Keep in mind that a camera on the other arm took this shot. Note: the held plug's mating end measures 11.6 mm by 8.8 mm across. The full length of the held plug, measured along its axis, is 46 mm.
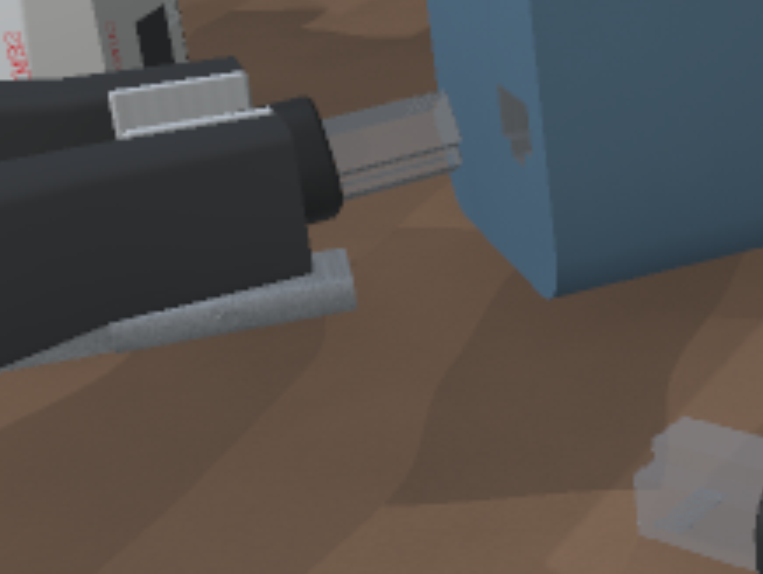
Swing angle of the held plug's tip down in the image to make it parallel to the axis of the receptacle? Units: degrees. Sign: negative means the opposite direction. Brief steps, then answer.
Tip at (446, 125)
10 mm back along its center line: (366, 145)
If it were straight, that would be at (365, 139)
The difference has a component of 6.3 px down in the image
At about 8.23 px/mm, that's 6.3 / 8.23 = 0.8 mm
Its back end leans asin(0.8 / 10) = 5° that way, so its tip points up in the image
Final answer: 5
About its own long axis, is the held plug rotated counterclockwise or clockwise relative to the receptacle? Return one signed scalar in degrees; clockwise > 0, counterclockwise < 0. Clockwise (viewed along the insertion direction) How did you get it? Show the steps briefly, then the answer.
Across its tip, its midline runs from (436, 92) to (457, 158)
Matched to the receptacle, that would run from (439, 91) to (453, 157)
So it's rolled about 28° counterclockwise
Final answer: -28
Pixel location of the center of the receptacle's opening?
(514, 120)
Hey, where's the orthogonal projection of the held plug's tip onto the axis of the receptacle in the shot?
(451, 131)
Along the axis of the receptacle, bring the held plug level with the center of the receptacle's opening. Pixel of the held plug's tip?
(509, 114)
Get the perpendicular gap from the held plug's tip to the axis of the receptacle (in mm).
2.1
